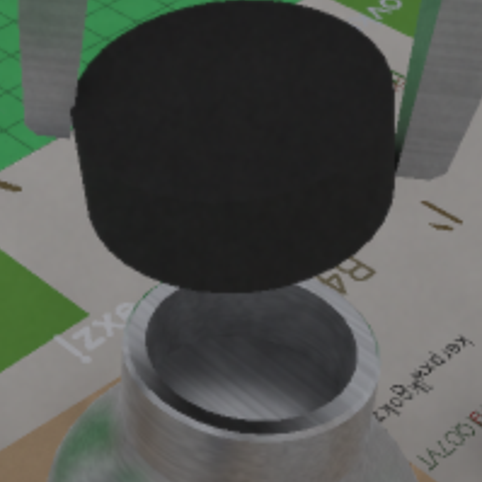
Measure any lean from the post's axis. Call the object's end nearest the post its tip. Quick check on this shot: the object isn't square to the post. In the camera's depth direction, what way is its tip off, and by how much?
Away from the camera, 4°
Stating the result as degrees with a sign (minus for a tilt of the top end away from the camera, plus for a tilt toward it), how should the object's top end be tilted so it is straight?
-4°
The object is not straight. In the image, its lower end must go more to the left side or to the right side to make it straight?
left
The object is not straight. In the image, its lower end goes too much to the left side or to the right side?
right
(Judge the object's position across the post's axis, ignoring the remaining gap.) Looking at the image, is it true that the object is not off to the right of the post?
Yes
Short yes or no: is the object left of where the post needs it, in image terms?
Yes
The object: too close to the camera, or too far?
Too far
